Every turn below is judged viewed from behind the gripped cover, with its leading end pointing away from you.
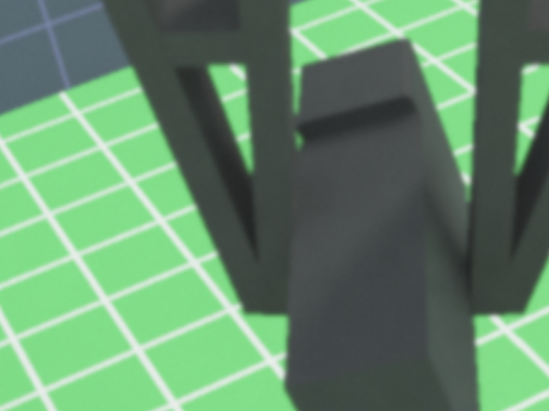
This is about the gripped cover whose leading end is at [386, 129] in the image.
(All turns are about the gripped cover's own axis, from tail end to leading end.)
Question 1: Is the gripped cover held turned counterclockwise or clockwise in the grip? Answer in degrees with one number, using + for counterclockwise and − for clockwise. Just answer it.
18
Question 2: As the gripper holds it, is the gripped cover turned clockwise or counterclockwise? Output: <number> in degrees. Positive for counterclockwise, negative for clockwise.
18
